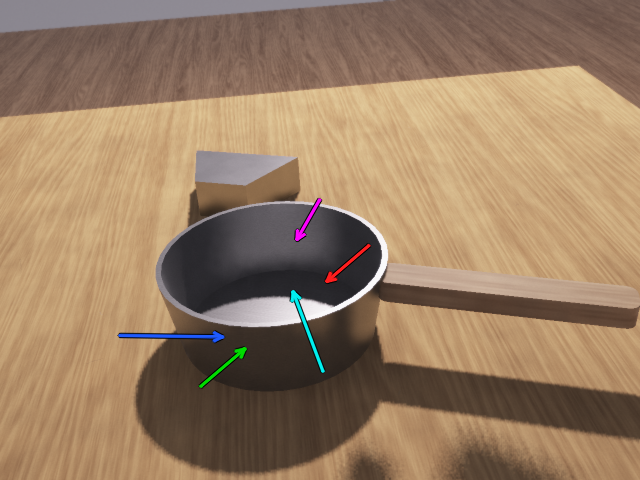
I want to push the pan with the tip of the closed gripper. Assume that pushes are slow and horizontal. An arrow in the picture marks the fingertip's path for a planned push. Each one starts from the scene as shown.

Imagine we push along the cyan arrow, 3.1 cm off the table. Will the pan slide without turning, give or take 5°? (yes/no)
yes

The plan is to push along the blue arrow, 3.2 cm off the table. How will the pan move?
It slides, and turns counterclockwise by about 15° (seen from above).
